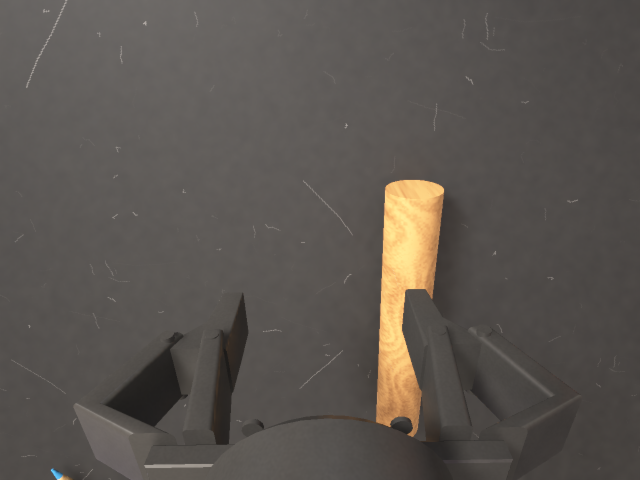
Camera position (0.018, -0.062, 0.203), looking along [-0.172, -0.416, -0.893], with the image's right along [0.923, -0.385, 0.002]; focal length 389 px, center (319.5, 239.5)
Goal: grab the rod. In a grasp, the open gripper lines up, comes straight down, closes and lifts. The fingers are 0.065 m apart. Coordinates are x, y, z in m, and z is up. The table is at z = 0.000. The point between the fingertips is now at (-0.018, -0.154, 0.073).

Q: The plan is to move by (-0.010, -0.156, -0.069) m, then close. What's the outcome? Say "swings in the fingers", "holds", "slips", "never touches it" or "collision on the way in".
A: holds
